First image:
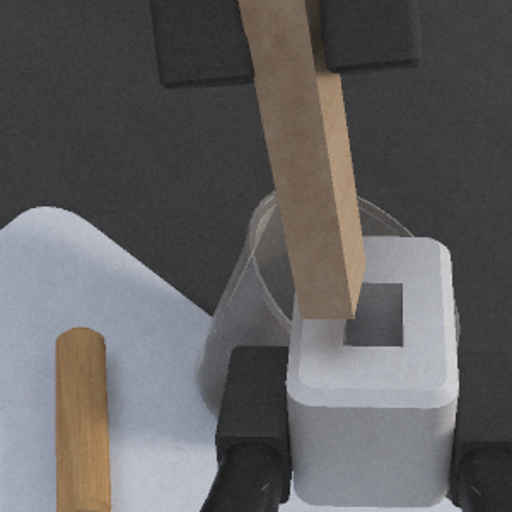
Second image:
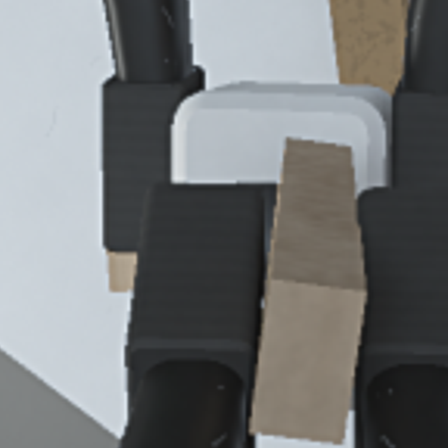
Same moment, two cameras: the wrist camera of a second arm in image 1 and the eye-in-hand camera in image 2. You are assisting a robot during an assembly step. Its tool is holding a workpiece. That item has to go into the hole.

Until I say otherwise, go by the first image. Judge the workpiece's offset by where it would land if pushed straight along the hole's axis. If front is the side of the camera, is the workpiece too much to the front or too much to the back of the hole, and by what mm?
Too much to the front, 6 mm.

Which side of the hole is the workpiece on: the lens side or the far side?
the lens side

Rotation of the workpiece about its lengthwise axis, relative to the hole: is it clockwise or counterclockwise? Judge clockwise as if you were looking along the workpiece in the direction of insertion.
Clockwise

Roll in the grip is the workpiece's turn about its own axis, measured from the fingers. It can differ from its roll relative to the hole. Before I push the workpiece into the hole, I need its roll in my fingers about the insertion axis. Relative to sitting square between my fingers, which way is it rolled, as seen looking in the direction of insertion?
Clockwise

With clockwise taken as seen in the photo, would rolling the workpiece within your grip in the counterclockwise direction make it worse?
No

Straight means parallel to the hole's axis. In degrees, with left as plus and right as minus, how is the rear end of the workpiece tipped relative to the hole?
+6.8°

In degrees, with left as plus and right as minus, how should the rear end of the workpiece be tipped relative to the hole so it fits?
-6.8°

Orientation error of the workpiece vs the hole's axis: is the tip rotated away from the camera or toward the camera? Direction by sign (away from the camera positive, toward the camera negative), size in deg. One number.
-5.1

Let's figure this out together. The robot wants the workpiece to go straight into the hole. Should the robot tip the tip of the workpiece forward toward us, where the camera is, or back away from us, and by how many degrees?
Back away from us, 5.1 degrees.

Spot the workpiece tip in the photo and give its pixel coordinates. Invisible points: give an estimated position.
[334, 290]

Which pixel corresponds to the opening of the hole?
[373, 313]

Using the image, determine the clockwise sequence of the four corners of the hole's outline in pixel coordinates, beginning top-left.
[346, 282], [402, 283], [403, 346], [343, 345]

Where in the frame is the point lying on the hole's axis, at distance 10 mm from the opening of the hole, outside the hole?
[374, 257]

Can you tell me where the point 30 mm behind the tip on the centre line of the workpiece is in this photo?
[297, 68]

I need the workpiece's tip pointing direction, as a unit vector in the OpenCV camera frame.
[0.11, 0.76, 0.64]

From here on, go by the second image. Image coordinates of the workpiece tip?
[311, 196]

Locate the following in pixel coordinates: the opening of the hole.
[273, 242]

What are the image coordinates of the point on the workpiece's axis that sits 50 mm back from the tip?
[308, 334]

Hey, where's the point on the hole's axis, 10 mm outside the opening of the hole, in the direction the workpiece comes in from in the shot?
[258, 255]

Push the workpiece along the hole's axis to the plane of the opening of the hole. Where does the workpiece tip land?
[322, 185]

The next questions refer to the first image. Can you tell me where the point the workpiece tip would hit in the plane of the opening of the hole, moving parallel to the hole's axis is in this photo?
[335, 345]

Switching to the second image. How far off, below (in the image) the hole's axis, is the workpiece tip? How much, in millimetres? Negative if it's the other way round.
-6

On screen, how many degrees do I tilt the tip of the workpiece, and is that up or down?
5.1°, down

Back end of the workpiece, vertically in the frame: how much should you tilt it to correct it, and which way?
5.1°, up
